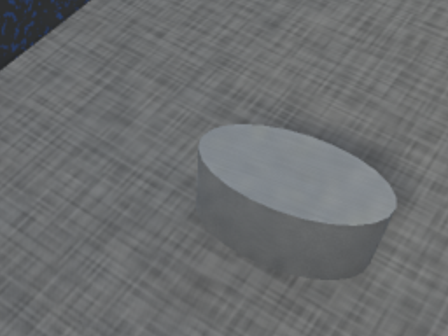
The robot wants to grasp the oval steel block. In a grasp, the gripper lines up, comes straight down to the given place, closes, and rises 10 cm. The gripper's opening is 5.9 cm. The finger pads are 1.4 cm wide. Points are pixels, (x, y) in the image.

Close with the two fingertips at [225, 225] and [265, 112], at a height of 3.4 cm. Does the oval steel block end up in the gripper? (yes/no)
yes
